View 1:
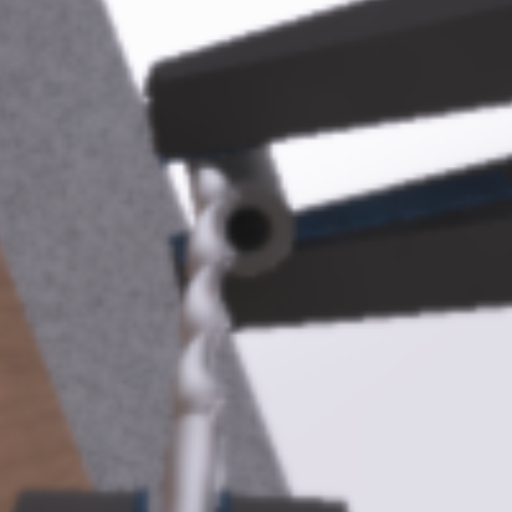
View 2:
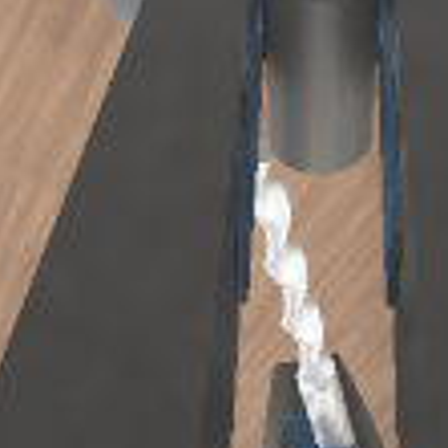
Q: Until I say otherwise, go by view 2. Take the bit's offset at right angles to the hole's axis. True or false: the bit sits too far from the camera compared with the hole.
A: True
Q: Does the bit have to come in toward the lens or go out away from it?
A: in
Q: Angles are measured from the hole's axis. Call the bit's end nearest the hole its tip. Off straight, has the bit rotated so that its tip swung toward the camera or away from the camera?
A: Toward the camera
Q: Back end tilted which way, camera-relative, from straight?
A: Away from the camera.
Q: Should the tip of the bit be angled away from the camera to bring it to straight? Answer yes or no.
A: yes
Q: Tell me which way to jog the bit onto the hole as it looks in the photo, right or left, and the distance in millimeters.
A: Right, 5.3 millimeters
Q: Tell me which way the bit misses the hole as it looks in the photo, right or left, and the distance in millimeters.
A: Left, 5.3 millimeters
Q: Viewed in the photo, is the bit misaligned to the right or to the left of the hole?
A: Left
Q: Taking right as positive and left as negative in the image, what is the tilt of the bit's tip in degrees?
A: -9°
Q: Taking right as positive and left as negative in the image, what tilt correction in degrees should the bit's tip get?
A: 9°
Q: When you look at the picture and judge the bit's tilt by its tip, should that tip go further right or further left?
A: The tip should go further right.
